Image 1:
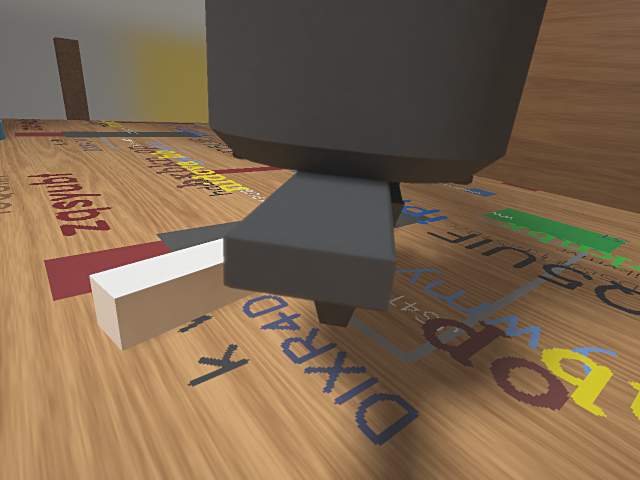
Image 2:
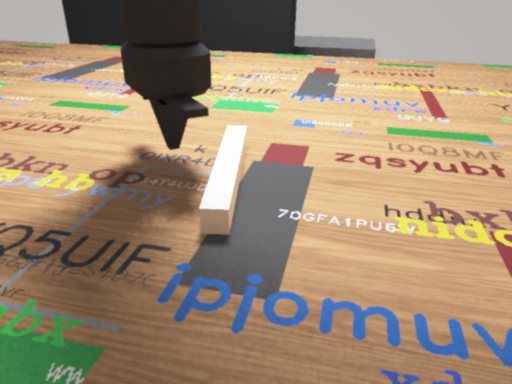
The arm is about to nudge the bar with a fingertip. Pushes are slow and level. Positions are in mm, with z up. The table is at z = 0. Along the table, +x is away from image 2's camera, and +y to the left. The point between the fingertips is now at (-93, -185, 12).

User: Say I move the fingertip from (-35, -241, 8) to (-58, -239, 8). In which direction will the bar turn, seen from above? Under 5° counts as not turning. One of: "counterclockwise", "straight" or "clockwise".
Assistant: straight

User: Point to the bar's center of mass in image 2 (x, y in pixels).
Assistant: (228, 168)
